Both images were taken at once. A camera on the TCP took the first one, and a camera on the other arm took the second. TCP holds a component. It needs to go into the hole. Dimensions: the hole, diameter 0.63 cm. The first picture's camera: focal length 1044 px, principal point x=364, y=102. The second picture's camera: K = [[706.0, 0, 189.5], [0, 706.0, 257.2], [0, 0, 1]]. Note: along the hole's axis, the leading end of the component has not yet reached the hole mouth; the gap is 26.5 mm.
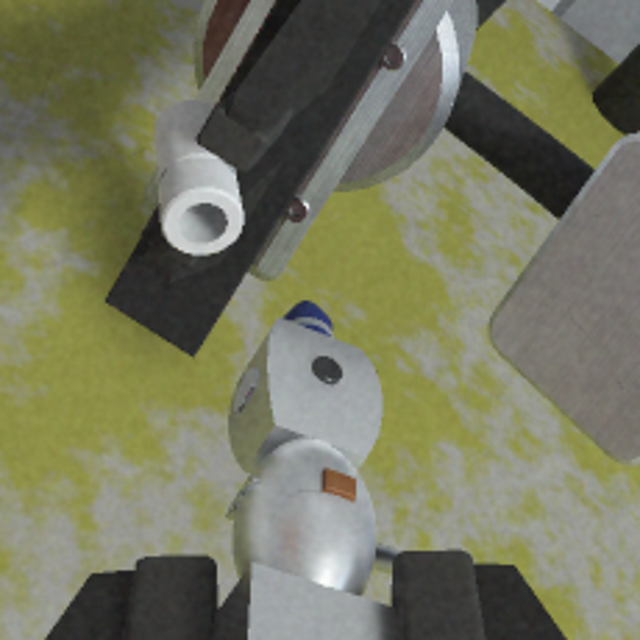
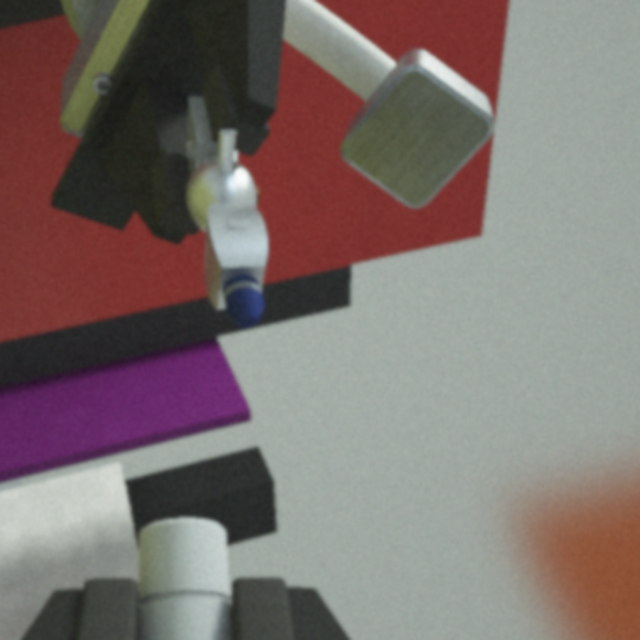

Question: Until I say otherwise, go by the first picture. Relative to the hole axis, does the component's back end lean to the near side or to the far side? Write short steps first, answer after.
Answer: If it were straight, the component would be seen about 41° from end-on
It's seen about 39° from end-on
Its back end leans 41 - 39 = 2° to the near side, so its tip points to the far side
Answer: Near side
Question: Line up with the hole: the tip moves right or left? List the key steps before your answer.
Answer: Tip at x=305, y=310, hole at x=202, y=223
Gap along the axis ≈ 26.5 mm
Pushed straight in, it lands at x=271, y=174
Its miss has a component of 76.8 px right
Scale that way ≈ 7.99 px/mm
Offset = 76.8 / 7.99 = 9.6 mm
Answer: Left
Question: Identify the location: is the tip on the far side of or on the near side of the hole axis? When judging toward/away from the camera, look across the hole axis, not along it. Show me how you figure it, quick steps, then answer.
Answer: The first picture: tip at x=305, y=310, hole at x=202, y=223
The second picture: tip at x=248, y=323, hole at x=182, y=531
Let g be the gap along the axis, d the offset away from the first picture's camera, and s the offset to the right in the first picture
s ≈ 9.6 mm
In the first picture it looks 10.5 mm out along the axis: 0.58 g + 0.81 d - 0.05 s = 10.5
In the second picture it looks 26.7 mm out along the axis: 0.96 g + 0.17 d + 0.22 s = 26.7
Solving: g = 26.6 mm, d = -5.5 mm
Answer: Near side
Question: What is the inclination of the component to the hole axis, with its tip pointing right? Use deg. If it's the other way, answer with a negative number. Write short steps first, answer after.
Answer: Tip at x=305, y=310
30 mm back along its center line: x=304, y=556
If it were straight, that would be at x=366, y=556
The difference has a component of 61.5 px left
At about 12.74 px/mm, that's 61.5 / 12.74 = 4.8 mm
Its back end leans asin(4.8 / 30) = 9° that way, so its tip points right
Answer: 9
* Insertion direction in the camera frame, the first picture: [-0.21, -0.48, 0.85]
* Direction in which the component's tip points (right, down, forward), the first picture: [-0.05, -0.47, 0.88]
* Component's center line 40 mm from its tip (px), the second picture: x=212, y=154
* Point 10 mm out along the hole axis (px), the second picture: x=179, y=451
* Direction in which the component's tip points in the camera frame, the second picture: [0.10, 0.69, -0.71]
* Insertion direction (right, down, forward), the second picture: [0.04, 0.80, -0.60]
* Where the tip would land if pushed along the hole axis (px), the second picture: x=268, y=516
